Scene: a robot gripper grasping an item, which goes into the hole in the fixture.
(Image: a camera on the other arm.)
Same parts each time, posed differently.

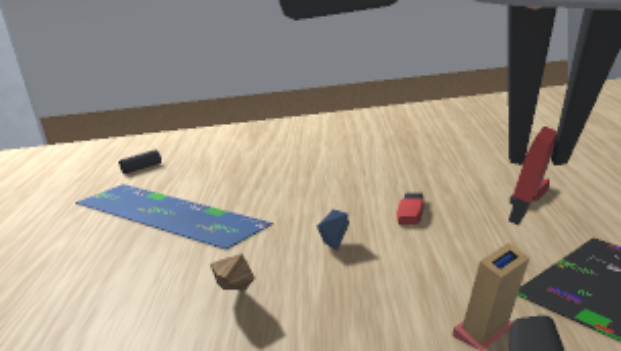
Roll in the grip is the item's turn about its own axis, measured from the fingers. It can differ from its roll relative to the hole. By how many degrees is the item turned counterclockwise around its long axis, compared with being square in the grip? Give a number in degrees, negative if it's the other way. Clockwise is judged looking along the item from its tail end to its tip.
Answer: -29
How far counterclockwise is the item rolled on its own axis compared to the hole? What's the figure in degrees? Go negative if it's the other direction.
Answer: 20
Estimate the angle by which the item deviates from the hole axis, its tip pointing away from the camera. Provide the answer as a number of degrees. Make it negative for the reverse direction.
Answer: -1
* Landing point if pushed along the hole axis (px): [504, 262]

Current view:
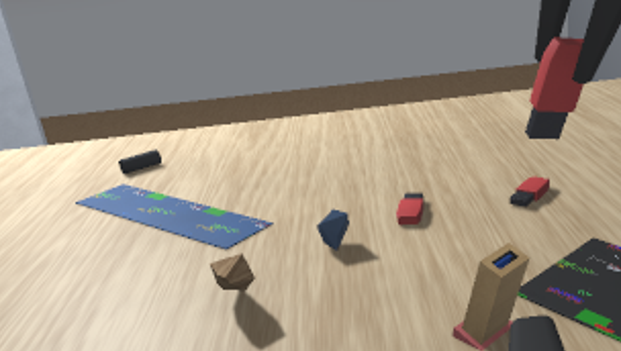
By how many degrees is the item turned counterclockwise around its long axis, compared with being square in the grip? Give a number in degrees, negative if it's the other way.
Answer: -31
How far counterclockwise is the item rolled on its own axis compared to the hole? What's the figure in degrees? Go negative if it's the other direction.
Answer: -31
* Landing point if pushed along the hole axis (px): [506, 256]

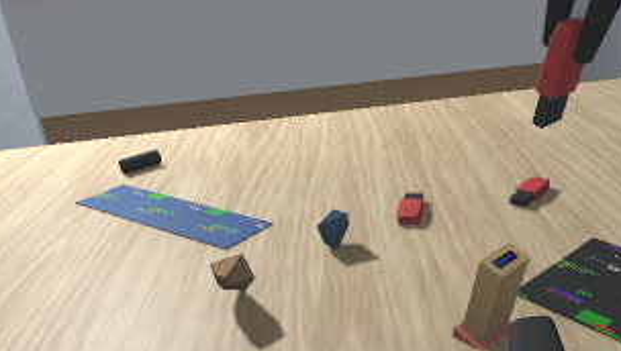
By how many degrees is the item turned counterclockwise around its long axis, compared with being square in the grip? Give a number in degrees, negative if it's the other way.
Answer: 0
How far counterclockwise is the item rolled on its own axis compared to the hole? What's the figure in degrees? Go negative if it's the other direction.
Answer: 0
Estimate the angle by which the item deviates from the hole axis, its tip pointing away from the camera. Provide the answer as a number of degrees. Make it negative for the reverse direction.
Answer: 0
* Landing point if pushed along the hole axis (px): [505, 259]

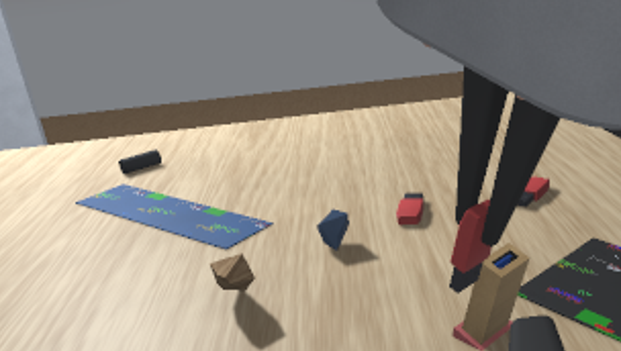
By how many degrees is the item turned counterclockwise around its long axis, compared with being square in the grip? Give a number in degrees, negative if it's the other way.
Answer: 0
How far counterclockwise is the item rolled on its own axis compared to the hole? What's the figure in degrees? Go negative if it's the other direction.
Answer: 0
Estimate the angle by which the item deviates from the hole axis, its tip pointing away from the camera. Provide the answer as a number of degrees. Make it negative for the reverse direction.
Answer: 0
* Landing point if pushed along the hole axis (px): [463, 283]

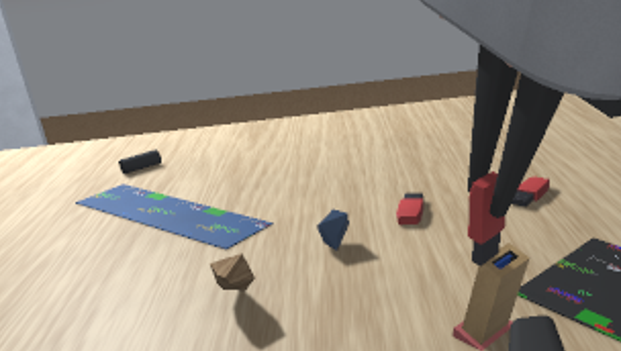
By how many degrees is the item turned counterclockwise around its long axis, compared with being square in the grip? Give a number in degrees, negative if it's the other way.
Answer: 12
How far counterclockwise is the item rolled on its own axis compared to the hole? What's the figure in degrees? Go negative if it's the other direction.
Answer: 0
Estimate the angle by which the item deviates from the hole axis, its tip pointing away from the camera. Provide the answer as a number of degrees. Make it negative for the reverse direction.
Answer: -1
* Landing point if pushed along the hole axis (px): [485, 259]

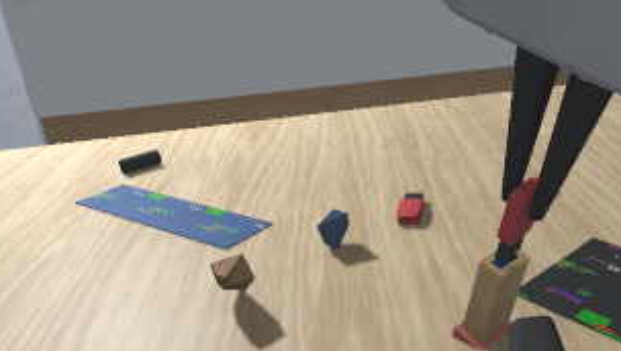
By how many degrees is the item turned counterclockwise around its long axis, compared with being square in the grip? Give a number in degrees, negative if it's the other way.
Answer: 0
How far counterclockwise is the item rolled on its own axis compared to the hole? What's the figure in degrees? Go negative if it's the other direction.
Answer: 2
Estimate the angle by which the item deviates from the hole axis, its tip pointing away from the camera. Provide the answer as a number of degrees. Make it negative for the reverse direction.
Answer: 6
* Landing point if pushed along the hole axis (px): [506, 256]

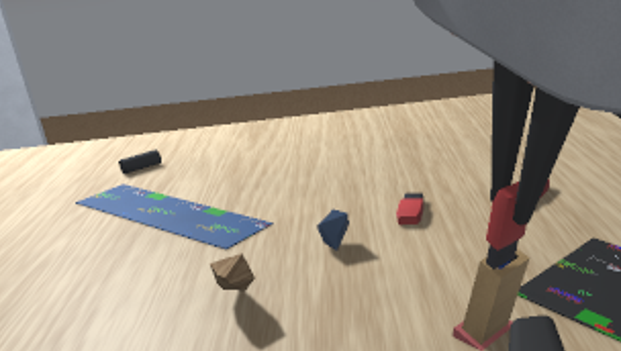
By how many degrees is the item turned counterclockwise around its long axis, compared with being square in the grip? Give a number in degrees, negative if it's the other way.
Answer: 1
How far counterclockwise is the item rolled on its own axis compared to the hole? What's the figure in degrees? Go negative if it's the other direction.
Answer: -7
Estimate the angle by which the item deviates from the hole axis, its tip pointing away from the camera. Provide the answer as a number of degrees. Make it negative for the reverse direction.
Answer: 3
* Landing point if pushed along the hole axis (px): [499, 263]

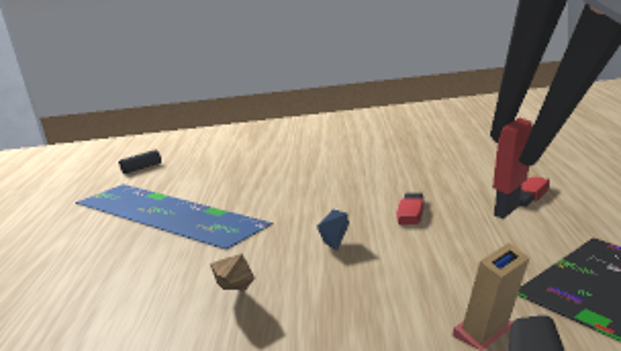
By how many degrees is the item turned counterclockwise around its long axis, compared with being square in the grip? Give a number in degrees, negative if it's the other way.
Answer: 8
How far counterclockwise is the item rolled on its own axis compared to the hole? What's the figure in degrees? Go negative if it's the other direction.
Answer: 8
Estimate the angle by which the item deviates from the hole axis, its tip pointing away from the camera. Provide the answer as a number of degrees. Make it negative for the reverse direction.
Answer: -4
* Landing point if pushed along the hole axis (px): [492, 258]
